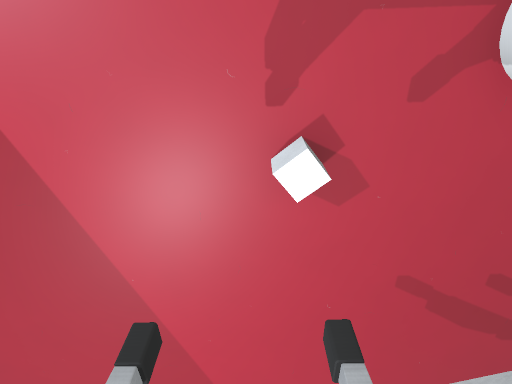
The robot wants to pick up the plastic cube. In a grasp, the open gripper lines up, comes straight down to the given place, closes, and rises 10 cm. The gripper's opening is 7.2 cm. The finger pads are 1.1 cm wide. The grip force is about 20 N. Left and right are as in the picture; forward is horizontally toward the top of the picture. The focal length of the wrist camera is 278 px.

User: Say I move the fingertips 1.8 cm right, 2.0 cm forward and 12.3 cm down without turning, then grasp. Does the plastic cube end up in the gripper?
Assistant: No

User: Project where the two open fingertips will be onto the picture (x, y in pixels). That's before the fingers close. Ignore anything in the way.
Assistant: (226, 177) and (316, 175)

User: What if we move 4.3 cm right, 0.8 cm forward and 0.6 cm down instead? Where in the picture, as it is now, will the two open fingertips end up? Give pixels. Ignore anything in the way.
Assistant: (258, 308) and (421, 306)

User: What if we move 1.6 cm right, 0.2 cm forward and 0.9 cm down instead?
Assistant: (199, 312) and (353, 309)

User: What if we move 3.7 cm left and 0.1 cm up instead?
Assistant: (75, 334) and (239, 331)

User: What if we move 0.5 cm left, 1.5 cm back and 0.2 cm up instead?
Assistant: (153, 358) and (310, 356)

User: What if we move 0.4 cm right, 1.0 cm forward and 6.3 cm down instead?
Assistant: (195, 231) and (310, 228)

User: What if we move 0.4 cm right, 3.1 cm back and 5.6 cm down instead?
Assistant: (199, 287) and (306, 285)

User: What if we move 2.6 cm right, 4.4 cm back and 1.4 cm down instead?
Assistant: (226, 361) and (356, 360)
